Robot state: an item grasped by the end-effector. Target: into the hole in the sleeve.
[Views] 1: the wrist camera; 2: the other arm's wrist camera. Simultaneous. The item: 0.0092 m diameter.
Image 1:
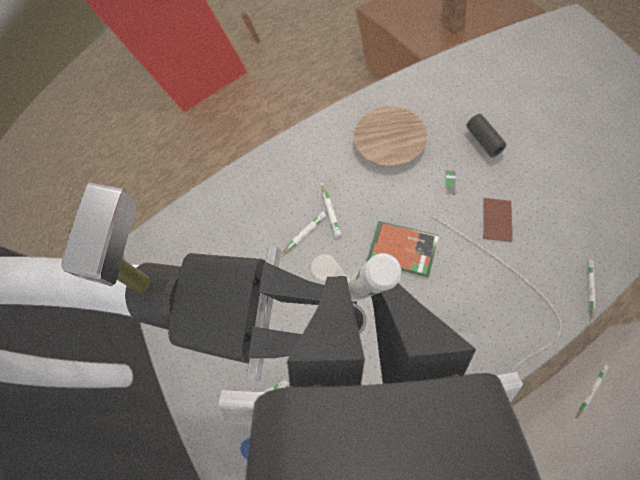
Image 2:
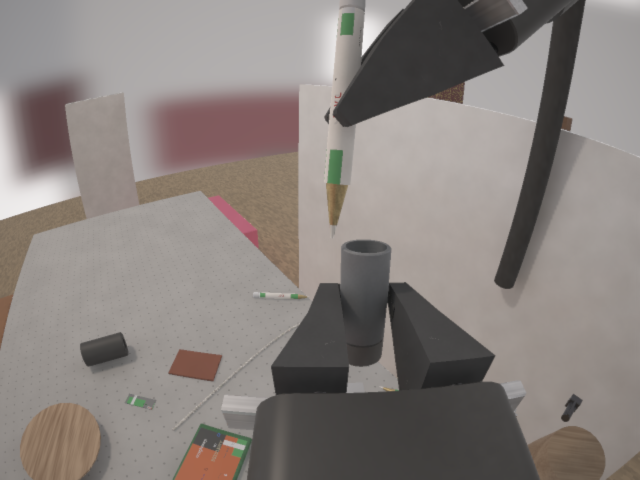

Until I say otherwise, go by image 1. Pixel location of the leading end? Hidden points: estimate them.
[348, 294]
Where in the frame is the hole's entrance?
[349, 320]
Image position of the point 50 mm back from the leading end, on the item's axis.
[361, 286]
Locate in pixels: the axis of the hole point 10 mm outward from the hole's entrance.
[350, 318]
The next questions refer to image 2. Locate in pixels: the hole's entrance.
[366, 246]
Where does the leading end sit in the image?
[331, 238]
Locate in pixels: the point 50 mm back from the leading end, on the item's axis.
[345, 95]
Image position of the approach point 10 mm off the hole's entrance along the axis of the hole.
[367, 219]
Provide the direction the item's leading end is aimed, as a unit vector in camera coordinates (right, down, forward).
[-0.08, 0.97, 0.24]
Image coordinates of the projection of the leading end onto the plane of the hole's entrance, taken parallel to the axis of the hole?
[331, 248]
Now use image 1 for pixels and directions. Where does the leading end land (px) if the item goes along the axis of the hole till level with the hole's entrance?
[347, 295]
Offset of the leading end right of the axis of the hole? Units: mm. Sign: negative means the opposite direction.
0
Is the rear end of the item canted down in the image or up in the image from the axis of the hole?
Down
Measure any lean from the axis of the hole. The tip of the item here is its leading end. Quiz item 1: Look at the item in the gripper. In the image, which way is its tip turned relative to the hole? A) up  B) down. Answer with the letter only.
A
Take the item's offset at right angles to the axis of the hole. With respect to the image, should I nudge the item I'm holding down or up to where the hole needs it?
down
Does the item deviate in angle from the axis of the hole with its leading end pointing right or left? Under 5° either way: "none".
none
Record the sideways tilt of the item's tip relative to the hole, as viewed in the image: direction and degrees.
Left, 2°
